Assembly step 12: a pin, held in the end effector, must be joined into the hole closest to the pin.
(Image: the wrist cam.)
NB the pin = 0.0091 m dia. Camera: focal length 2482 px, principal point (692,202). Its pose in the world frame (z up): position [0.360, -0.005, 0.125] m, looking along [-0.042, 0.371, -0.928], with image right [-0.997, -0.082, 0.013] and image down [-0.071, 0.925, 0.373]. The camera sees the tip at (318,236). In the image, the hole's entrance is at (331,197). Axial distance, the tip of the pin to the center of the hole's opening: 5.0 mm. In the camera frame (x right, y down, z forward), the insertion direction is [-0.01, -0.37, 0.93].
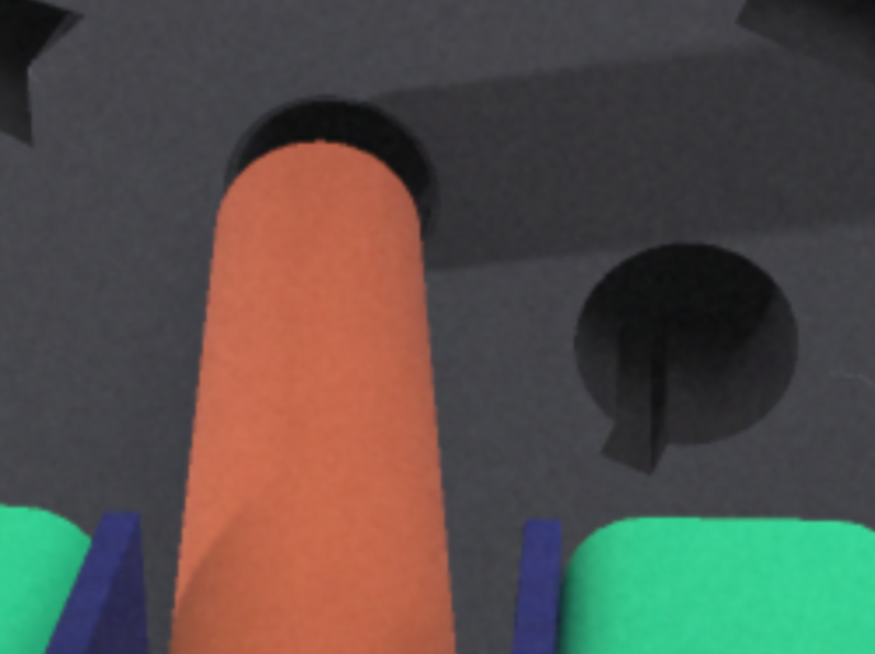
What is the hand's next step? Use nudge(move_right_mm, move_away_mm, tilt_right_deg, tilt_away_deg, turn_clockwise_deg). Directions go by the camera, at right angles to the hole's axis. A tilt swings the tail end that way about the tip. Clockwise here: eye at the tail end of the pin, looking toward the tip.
nudge(0.0, 0.1, -7, 2, 0)
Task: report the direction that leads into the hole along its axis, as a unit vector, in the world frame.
[0.00, 0.00, -1.00]
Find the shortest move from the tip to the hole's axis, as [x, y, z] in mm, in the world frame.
[0.0, 0.1, 0.0]
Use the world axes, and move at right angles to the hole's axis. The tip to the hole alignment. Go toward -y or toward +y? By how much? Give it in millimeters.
+y, 0.1 mm
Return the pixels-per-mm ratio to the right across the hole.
21.6
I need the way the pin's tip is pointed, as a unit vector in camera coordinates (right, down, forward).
[-0.13, -0.38, 0.92]
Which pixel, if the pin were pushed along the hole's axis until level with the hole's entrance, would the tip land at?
(332,195)
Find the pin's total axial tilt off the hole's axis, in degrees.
7 deg
